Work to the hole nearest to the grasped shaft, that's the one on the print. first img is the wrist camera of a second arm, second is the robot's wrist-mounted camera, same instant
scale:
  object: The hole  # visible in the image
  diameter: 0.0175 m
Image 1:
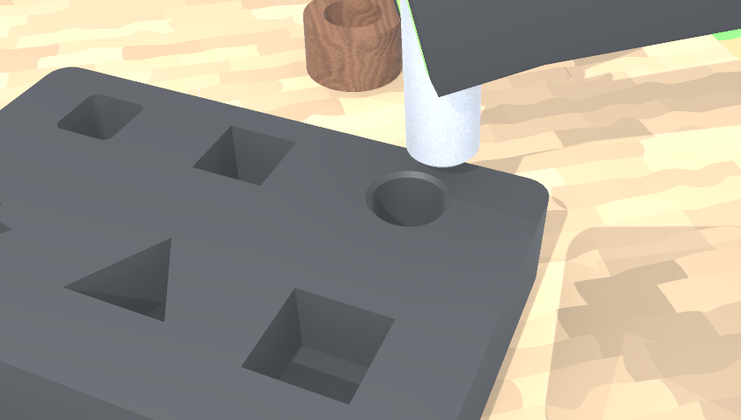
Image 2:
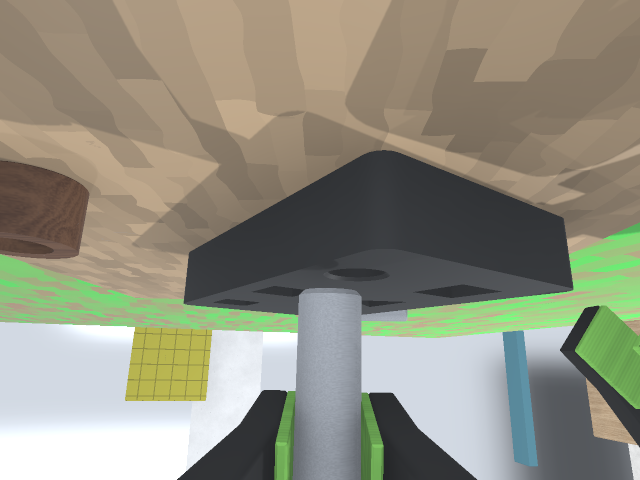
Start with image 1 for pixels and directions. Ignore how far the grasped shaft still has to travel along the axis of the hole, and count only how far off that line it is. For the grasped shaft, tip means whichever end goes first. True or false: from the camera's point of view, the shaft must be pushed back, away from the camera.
False
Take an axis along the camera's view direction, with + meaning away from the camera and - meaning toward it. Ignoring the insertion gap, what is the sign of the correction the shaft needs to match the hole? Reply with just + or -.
-
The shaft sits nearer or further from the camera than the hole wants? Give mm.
Further, 10.4 mm.
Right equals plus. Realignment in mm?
-7.4 mm
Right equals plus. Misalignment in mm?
7.4 mm
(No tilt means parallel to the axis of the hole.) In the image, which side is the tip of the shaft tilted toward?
Right
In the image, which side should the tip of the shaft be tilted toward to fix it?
Left
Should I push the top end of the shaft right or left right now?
Right
